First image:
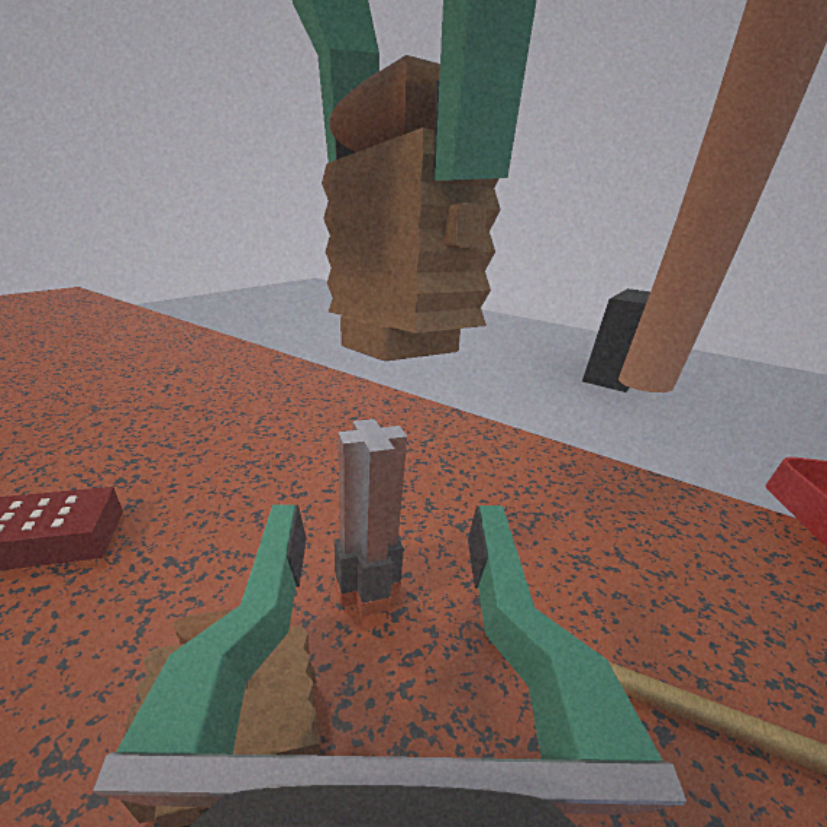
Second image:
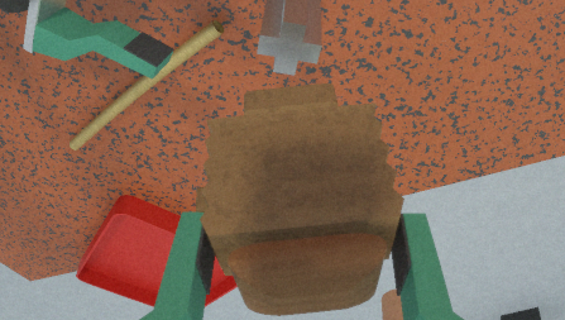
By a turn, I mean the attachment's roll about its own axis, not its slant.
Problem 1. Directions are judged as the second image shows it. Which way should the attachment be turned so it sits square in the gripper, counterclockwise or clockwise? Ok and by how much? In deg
clockwise, 2°

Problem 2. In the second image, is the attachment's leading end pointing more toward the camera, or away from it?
away

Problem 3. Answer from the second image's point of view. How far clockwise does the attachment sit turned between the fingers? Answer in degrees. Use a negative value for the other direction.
-2

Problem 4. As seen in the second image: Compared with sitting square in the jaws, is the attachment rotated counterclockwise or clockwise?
counterclockwise
